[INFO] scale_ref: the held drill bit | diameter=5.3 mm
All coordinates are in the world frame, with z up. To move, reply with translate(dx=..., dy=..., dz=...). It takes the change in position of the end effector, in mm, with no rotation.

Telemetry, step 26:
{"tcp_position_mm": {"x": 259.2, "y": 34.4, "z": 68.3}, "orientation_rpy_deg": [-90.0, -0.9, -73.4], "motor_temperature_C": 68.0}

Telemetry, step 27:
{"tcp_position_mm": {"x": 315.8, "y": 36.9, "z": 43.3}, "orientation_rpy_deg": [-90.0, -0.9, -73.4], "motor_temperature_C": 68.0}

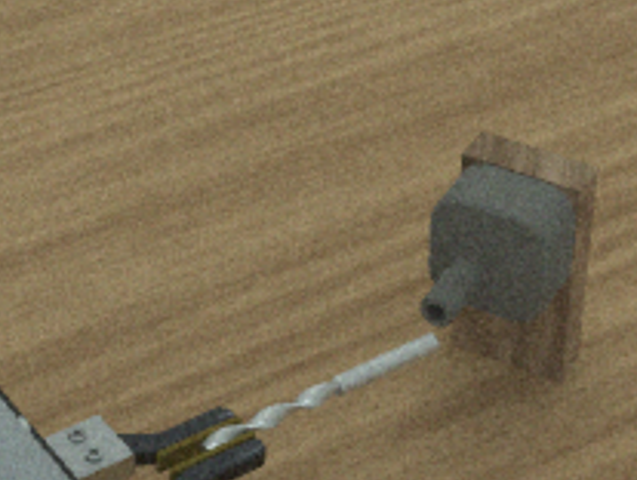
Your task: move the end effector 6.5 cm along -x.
translate(dx=-65.0, dy=0.0, dz=0.0)
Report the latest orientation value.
[-90.0, -0.9, -73.4]
